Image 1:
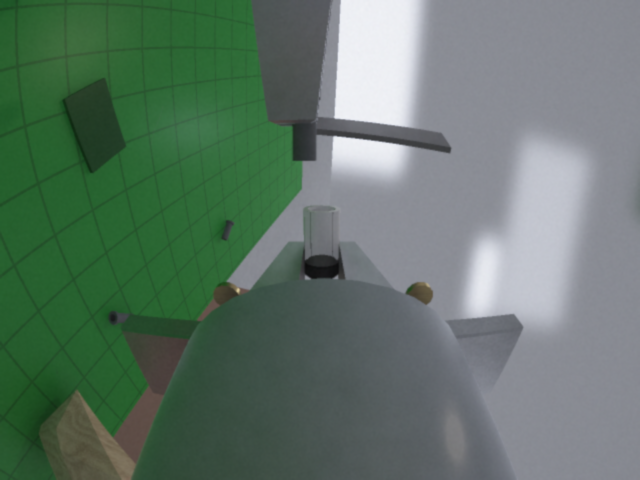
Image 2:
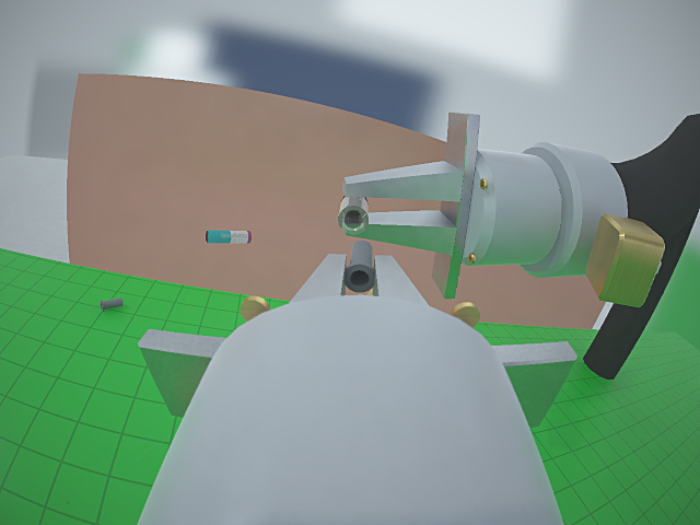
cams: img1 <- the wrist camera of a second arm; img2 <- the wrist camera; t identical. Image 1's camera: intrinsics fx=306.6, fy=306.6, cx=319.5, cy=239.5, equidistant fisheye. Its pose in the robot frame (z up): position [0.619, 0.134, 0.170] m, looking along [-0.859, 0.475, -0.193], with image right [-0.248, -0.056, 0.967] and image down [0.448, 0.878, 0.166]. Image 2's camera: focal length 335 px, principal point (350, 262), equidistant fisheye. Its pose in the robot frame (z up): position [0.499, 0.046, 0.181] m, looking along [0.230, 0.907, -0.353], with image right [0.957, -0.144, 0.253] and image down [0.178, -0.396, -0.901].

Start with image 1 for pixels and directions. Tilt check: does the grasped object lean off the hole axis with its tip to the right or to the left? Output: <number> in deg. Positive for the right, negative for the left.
0
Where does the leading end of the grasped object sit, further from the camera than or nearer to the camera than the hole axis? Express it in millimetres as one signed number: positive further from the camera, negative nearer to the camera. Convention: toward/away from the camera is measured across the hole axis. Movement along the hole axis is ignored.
-4
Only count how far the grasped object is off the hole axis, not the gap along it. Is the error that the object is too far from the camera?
No
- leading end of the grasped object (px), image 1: (304, 160)
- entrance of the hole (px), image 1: (321, 208)
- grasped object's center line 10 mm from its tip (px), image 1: (304, 128)
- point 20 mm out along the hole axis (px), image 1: (321, 147)
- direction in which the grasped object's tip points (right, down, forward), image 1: [0.00, 0.96, 0.28]
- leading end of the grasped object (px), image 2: (362, 249)
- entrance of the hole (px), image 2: (353, 220)
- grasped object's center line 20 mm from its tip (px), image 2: (359, 276)
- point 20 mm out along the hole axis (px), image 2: (351, 239)
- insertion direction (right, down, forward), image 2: [0.03, -0.45, 0.89]
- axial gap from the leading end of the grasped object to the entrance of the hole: 16 mm
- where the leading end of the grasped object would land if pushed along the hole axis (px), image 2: (362, 233)
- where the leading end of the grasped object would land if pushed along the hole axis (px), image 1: (304, 211)
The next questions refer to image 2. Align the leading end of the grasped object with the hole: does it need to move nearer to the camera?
yes
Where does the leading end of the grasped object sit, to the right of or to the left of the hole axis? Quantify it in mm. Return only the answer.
right, 4 mm
